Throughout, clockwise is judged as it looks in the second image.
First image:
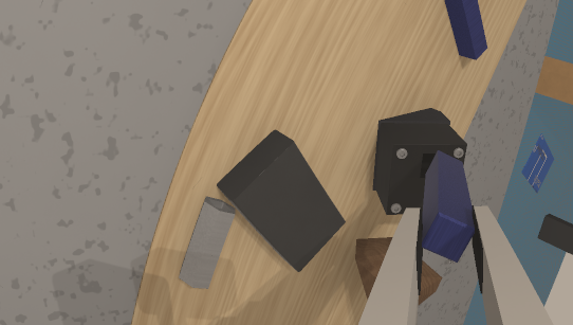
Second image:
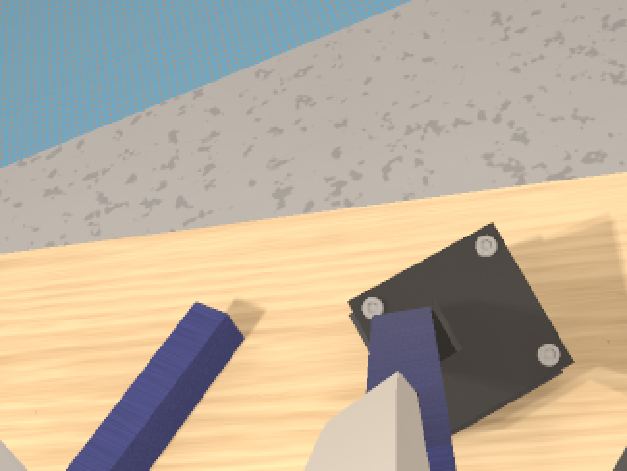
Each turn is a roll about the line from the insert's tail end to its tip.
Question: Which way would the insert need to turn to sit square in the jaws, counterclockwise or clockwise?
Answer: Counterclockwise
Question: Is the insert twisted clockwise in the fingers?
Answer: Yes
